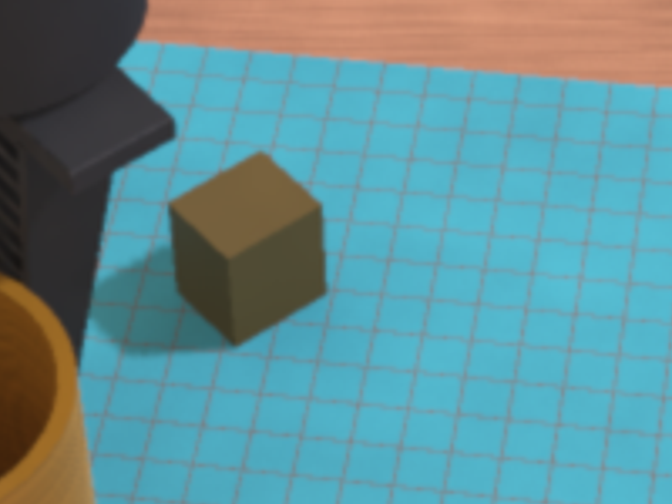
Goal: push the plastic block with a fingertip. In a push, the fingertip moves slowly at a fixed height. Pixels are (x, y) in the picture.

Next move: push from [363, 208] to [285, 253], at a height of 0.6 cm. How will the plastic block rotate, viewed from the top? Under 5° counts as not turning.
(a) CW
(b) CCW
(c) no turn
c
